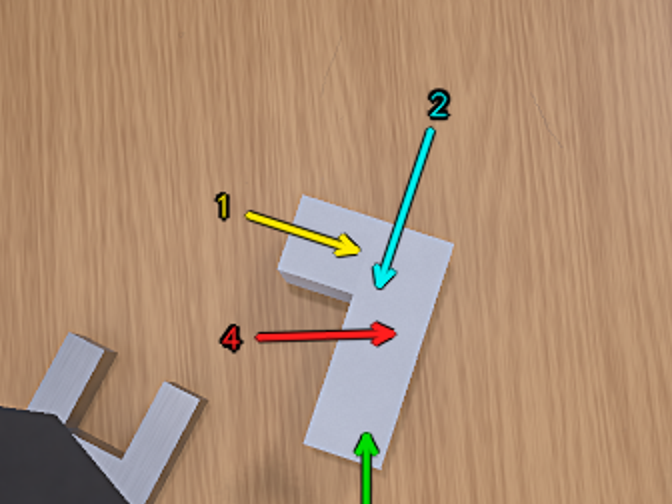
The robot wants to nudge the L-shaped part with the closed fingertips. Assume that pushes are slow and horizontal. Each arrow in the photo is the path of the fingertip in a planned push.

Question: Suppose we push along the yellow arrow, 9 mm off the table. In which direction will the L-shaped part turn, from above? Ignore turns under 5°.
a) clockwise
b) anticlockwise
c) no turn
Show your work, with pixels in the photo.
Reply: The push goes from (248, 215) to (355, 250).
In the photo, it goes mostly right.
The center of mass is at (366, 322).
The push's line passes above the center of mass.
Pushing right, above the center of mass, turns it clockwise.
Answer: a
